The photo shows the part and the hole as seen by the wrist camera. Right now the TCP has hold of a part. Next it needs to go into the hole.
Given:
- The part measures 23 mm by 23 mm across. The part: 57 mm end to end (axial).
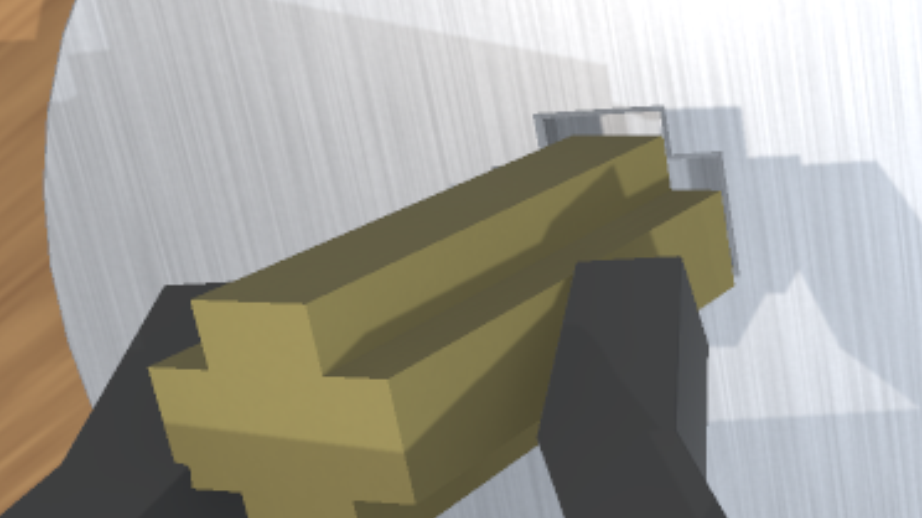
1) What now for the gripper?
Tilt the part's rear end 16 deg right, pivoting on its tip. Move the part 7 mm left and 4 mm toward the bottom of the picture. Then guide it straight in.

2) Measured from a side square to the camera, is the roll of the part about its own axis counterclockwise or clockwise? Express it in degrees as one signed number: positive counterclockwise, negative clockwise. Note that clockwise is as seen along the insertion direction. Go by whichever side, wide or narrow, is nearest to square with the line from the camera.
-27
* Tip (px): [634, 236]
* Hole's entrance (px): [617, 221]
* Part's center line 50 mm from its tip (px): [339, 402]
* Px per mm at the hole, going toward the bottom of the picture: 7.9
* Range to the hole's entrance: 21.9 cm
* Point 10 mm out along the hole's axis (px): [597, 244]
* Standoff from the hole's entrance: 19 mm
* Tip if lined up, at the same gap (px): [576, 267]
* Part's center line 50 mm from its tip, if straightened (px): [496, 397]
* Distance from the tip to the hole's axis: 8 mm
